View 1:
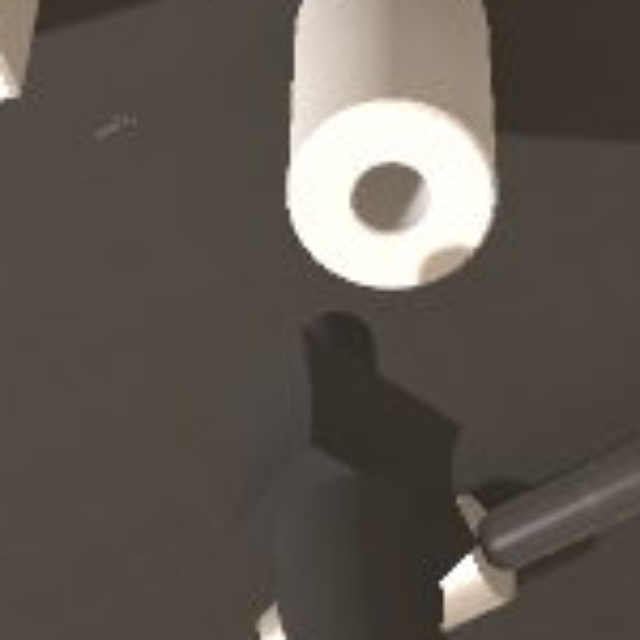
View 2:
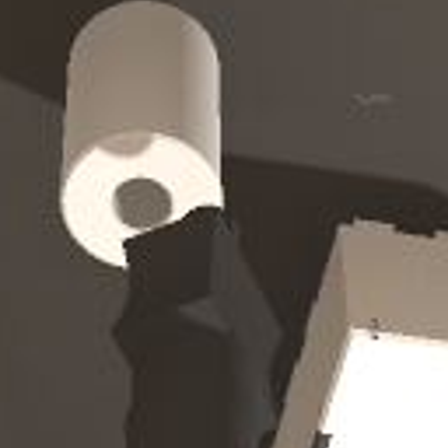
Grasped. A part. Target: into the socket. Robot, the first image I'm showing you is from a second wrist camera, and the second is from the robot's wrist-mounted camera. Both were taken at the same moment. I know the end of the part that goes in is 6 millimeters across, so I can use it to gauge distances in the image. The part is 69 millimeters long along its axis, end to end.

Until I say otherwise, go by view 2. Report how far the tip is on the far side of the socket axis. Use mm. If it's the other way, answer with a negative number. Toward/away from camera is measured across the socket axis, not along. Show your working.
View 2: tip at (208, 230), socket at (140, 205)
View 1: tip at (336, 342), socket at (392, 200)
Let g be the gap along the axis, d the offset away from view 2's camera, and s the offset to the right in view 2
s ≈ 6.9 mm
In view 2 it looks 2.2 mm out along the axis: 0.58 g + 0.81 d - 0.02 s = 2.2
In view 1 it looks 10.6 mm out along the axis: 0.53 g - 0.77 d + 0.36 s = 10.6
Solving: g = 9.6 mm, d = -4.0 mm
Final answer: -4.0

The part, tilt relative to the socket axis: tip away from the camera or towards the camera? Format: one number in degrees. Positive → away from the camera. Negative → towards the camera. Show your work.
If it were straight, the part would be seen about 36° from end-on
It's seen about 34° from end-on
Its rear end leans 36 - 34 = 2° towards the camera, so its tip points away from the camera
Final answer: 2

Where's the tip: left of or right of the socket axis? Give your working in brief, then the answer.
Tip at (208, 230), socket at (140, 205)
Gap along the axis ≈ 9.5 mm
Pushed straight in, it lands at (207, 172)
Its miss has a component of 66.9 px right
Scale that way ≈ 9.73 px/mm
Offset = 66.9 / 9.73 = 6.9 mm
Final answer: right

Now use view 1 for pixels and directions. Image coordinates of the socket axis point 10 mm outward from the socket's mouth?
(392, 273)

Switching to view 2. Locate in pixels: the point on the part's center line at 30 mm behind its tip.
(192, 428)

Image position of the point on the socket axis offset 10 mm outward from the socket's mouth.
(139, 265)

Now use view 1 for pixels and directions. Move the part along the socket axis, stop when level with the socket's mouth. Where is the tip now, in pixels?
(337, 272)

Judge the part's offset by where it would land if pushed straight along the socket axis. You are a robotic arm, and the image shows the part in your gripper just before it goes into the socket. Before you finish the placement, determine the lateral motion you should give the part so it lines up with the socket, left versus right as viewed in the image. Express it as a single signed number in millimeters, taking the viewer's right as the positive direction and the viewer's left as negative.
+4.4 mm

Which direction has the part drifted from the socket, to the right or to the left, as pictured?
It has drifted to the left.

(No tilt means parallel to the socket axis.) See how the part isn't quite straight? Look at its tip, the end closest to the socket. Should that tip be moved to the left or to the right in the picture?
Right

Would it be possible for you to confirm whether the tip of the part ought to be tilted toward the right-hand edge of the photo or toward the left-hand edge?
It ought to be tilted toward the right-hand edge.
